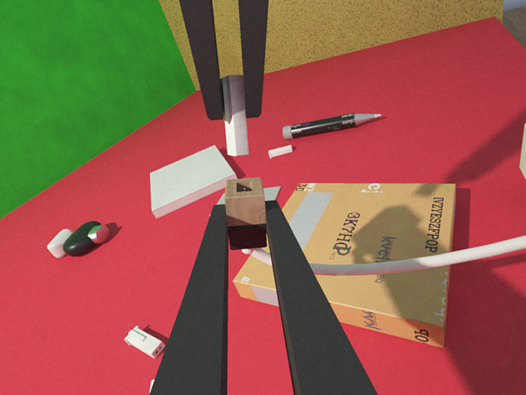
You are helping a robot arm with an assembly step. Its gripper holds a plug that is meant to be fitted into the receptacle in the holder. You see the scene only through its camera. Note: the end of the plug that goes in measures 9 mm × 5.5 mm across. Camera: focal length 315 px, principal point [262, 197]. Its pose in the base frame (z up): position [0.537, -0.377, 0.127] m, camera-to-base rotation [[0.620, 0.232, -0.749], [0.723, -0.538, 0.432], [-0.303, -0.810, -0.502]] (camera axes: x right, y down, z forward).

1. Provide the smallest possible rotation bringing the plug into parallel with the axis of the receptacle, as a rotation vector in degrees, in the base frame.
[7, 10, -3]
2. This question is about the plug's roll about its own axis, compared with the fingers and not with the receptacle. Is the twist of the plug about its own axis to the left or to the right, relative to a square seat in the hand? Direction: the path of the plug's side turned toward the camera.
Right
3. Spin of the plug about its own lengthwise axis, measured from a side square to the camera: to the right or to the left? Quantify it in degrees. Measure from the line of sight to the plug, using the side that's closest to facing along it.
Right, 20°
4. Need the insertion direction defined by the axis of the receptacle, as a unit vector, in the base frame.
[-0.08, -0.27, -0.96]
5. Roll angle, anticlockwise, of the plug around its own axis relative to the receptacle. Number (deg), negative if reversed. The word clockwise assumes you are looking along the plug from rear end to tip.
21
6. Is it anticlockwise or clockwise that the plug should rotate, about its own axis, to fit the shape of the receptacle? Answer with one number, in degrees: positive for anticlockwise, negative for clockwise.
-21
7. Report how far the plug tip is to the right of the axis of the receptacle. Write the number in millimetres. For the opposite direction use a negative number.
-1.3
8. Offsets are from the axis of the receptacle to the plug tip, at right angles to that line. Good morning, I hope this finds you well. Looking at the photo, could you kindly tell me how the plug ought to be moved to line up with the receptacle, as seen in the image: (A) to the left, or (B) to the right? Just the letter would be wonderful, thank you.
B
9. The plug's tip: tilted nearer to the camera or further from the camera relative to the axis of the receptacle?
Nearer
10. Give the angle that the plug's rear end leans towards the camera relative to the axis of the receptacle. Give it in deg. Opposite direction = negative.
-12
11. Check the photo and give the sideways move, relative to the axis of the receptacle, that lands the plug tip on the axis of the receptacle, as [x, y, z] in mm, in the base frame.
[1.4, 0.6, -0.3]
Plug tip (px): [238, 155]
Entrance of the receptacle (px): [244, 186]
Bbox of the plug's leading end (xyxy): [227, 153, 249, 156]
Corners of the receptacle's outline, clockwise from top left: [236, 182], [251, 181], [252, 191], [236, 192]
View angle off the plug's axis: 85°
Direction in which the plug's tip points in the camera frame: [0.06, 0.97, 0.23]
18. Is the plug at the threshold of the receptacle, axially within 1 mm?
No
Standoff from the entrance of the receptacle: 12.9 mm
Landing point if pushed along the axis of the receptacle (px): [240, 186]
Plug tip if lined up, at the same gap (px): [241, 155]
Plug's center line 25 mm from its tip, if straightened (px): [232, 85]
